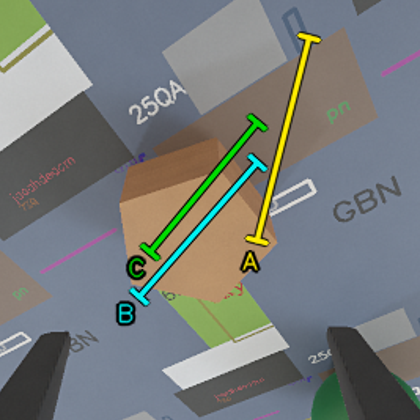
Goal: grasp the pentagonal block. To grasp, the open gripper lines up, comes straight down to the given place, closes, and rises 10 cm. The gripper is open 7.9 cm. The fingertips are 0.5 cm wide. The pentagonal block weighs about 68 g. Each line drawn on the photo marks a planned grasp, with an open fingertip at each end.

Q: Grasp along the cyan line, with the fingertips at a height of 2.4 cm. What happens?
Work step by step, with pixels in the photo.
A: Open fingertips: [139, 296] and [257, 162]
Way in: clear.
The fingers overlap it by 0.6 cm from their tips.
Width at the pads: 5.7 cm
Once gripped, the pads press on it about 20° from head-on.
Weight: about 68 g
Center of mass: [193, 224], 0.1 cm horizontally from the middle of where it's gripped
The pads can hold that.
Answer: It's held firmly, and lifts cleanly.
